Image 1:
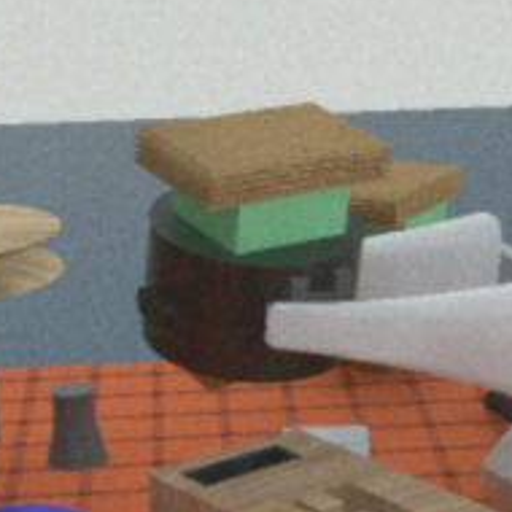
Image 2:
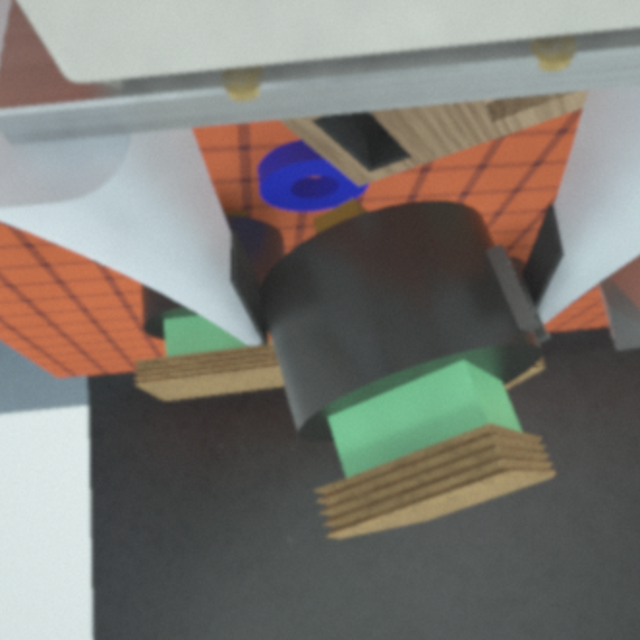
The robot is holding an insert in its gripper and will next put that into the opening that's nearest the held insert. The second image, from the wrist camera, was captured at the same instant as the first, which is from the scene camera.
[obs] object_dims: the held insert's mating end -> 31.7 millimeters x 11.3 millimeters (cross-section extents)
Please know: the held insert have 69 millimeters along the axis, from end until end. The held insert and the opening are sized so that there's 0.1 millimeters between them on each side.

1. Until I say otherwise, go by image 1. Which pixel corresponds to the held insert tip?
[243, 370]
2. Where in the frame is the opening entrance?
[241, 465]
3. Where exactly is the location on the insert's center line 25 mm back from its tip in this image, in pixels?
[251, 289]
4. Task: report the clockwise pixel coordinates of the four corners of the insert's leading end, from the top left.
[187, 373], [276, 352], [298, 368], [208, 390]
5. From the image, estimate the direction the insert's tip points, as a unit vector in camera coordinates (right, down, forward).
[-0.11, 0.87, 0.49]
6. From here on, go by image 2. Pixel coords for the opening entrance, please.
[365, 140]
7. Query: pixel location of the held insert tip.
[359, 229]
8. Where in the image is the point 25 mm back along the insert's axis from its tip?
[391, 318]
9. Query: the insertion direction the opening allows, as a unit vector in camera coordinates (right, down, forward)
[-0.12, -0.95, 0.27]
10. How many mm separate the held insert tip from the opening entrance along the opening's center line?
26 mm
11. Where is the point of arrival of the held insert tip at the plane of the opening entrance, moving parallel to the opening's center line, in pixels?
[346, 137]
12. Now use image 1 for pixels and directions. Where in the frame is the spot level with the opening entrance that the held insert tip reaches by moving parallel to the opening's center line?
[246, 458]
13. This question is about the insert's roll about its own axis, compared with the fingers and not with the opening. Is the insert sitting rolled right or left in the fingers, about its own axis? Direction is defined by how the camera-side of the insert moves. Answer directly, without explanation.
Right
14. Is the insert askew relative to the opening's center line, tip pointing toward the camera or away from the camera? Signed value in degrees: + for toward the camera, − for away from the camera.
-9
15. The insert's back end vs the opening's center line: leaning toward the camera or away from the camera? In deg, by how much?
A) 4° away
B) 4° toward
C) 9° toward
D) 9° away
C
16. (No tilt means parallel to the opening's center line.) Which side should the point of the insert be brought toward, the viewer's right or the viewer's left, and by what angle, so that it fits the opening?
The viewer's right, 7°
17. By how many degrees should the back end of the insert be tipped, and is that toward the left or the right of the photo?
7°, toward the left.
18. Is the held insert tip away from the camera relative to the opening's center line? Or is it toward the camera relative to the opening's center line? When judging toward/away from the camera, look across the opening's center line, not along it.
Away
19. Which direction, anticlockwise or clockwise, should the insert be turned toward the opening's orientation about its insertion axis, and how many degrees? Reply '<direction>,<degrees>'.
anticlockwise,2
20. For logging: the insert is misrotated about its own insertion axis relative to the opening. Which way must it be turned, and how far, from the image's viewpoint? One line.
counterclockwise 2 degrees
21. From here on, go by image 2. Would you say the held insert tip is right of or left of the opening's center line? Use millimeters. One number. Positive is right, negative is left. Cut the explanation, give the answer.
-5
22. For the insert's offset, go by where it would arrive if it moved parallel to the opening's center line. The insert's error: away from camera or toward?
Toward the camera.
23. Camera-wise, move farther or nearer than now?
Farther
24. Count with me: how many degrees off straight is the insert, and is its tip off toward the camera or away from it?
4 degrees, away from the camera.
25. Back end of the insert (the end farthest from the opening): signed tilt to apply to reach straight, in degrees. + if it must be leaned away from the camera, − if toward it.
4°
